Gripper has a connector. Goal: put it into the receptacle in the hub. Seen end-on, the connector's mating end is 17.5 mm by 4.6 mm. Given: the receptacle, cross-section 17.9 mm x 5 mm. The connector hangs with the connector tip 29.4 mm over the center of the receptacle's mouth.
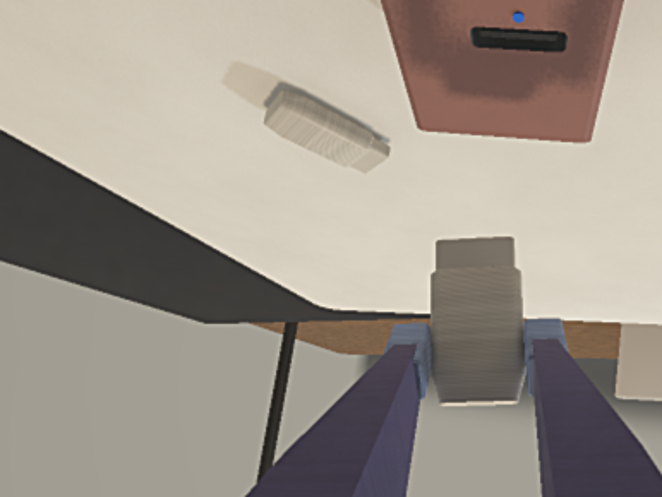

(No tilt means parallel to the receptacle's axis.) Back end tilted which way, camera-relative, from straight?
Toward the camera.

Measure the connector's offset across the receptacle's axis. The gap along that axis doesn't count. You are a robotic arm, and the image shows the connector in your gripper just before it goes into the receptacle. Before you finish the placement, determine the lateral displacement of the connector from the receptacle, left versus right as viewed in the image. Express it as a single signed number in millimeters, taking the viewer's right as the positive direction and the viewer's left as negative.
-3 mm

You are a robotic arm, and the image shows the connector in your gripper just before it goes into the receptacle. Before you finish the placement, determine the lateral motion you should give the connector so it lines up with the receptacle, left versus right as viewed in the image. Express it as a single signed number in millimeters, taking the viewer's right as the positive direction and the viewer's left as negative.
+3 mm

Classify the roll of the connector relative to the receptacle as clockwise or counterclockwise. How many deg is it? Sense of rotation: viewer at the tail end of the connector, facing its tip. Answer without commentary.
0.0 degrees

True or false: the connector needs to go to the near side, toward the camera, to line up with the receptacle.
True

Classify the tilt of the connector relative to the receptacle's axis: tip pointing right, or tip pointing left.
left

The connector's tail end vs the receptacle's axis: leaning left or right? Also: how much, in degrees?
right, 8.4 degrees
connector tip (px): (475, 241)
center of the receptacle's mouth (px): (518, 39)
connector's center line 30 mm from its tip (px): (478, 374)
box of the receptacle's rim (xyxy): [469, 26, 568, 53]
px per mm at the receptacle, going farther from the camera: 4.2
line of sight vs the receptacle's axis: 49.1 degrees
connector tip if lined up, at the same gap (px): (499, 188)
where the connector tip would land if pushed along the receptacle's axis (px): (491, 120)
